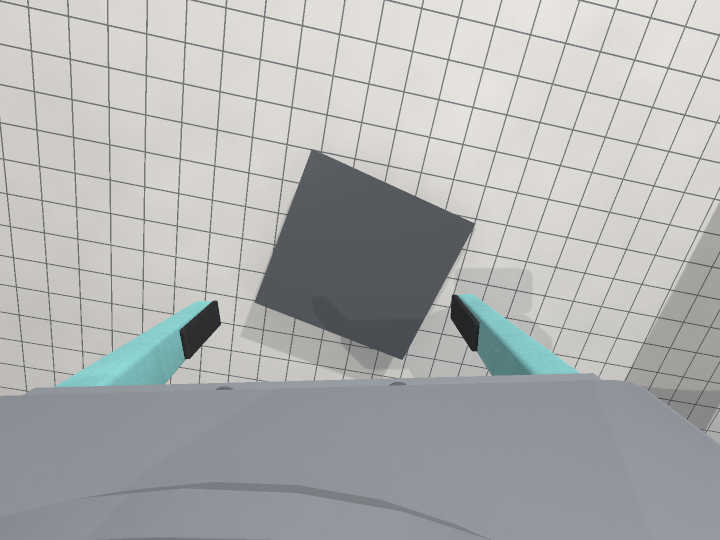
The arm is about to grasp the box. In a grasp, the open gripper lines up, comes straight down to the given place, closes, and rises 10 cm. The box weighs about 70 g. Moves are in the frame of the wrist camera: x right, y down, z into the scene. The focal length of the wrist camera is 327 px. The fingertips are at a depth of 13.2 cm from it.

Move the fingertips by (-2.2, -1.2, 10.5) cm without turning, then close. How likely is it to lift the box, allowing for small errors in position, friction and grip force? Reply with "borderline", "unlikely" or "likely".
unlikely

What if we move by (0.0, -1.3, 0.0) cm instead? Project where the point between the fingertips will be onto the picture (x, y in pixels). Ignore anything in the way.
(335, 278)

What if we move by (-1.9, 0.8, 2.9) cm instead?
(300, 319)

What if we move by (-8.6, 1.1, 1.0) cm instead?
(139, 332)

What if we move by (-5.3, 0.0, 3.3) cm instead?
(234, 301)

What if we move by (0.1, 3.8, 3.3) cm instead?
(343, 376)

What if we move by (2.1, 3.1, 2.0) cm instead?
(383, 371)

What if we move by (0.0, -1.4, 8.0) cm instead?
(344, 273)

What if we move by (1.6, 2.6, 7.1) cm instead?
(369, 337)
